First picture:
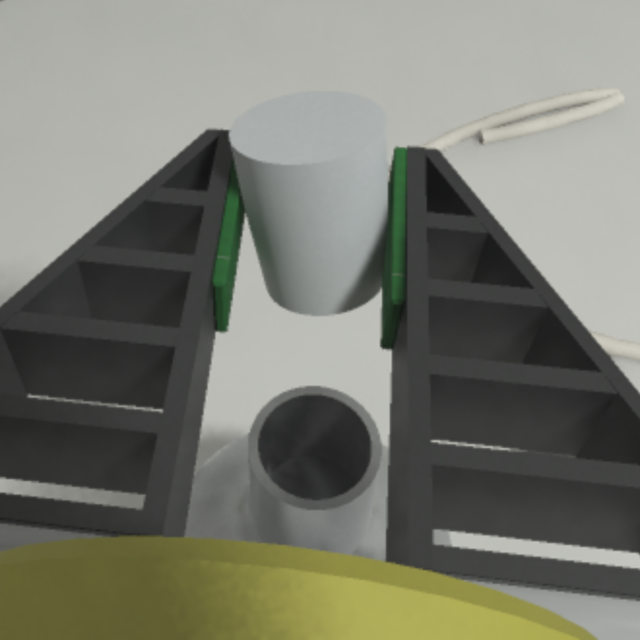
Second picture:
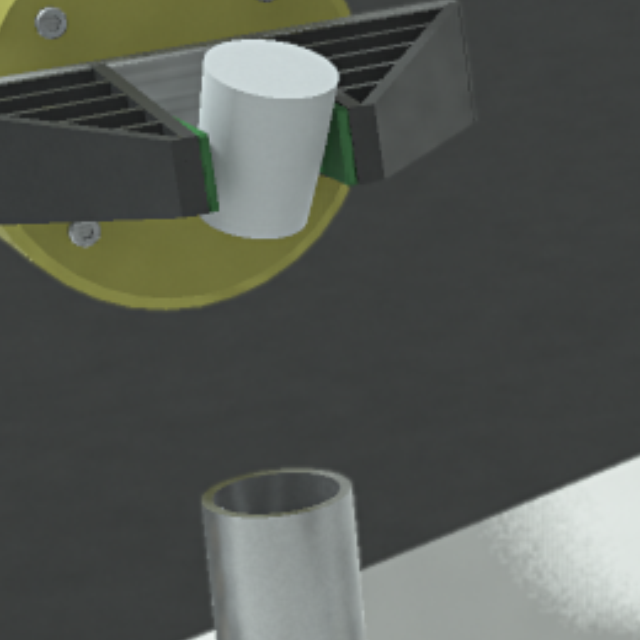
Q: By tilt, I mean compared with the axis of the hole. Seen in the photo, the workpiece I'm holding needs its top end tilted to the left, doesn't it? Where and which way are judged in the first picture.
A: No
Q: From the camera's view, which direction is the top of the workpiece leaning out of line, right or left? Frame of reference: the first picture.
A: Left
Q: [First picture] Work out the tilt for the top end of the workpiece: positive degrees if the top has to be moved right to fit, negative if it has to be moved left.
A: +8°
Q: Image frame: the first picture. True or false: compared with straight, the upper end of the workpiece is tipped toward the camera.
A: False
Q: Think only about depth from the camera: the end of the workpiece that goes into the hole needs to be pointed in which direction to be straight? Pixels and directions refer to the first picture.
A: Away from the camera
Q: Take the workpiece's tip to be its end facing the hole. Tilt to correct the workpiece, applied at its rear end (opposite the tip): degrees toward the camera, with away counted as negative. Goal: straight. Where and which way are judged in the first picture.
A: 16°
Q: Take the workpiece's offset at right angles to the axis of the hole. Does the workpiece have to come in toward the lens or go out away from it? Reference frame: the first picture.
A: in
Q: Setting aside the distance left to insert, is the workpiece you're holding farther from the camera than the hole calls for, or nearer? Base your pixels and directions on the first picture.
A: Farther
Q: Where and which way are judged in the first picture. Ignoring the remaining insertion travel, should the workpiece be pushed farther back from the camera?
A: No.
